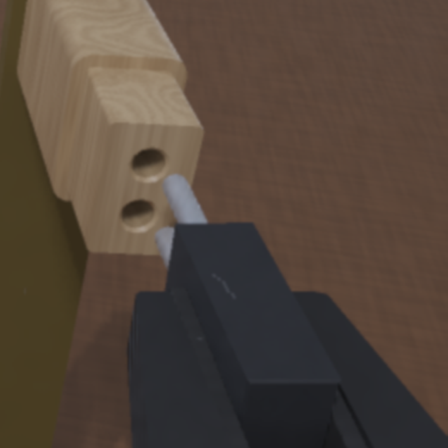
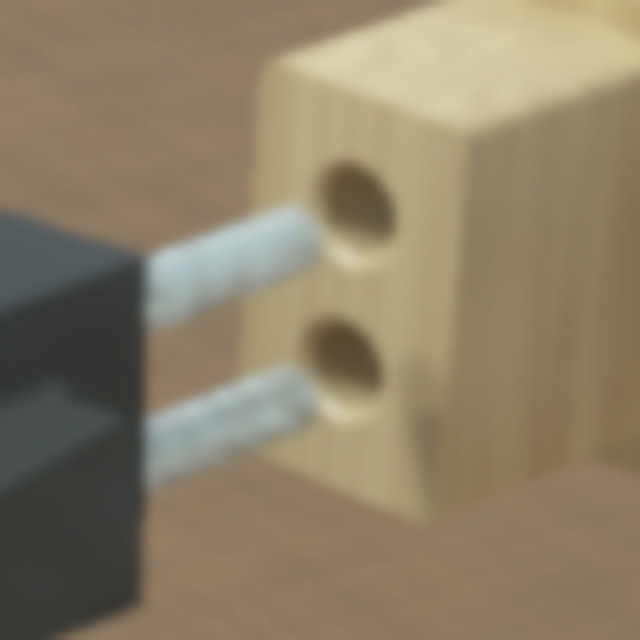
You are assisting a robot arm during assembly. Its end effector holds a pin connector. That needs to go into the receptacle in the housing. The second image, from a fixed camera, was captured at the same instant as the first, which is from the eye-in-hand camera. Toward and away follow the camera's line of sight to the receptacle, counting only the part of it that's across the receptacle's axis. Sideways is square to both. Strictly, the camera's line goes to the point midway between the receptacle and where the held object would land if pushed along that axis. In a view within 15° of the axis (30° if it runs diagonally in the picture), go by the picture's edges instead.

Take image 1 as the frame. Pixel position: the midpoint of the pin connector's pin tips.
(170, 211)
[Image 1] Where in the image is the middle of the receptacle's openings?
(143, 190)
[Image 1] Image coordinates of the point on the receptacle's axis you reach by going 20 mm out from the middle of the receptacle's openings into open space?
(182, 280)
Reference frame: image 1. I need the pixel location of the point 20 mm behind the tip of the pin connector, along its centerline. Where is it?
(214, 307)
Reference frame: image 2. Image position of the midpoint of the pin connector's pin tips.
(295, 320)
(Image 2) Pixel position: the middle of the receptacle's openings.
(347, 292)
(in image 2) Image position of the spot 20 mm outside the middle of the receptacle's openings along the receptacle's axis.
(60, 399)
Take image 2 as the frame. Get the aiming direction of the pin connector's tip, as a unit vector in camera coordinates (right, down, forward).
[0.79, -0.23, 0.57]
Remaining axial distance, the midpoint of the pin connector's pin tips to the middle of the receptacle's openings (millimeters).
6.1 mm
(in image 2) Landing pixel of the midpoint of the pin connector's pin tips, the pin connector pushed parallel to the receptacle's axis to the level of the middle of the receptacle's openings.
(380, 288)
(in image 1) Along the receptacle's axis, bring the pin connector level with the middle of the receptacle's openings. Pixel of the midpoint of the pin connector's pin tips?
(159, 186)
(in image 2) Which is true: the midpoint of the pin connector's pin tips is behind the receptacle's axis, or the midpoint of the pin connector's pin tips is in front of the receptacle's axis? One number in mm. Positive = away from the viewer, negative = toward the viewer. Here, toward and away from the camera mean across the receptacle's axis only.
-2.0
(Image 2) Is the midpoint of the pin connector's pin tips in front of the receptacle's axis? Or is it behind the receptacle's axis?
In front
